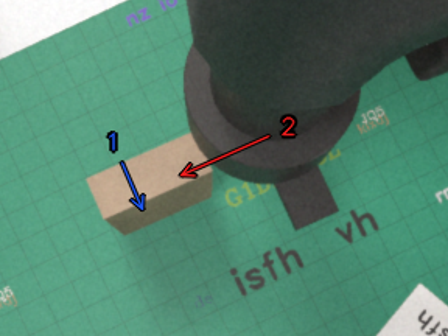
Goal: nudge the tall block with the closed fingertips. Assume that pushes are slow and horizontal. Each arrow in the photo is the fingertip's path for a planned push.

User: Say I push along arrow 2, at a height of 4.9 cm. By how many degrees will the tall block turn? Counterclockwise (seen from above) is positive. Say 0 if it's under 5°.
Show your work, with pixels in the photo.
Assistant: The push goes from [269, 136] to [181, 175].
In the photo, it goes mostly left.
The center of mass is at [155, 188].
The push's line passes through the center of mass.
Pushing left, through the center of mass, slides it with almost no turn.
Answer: 0
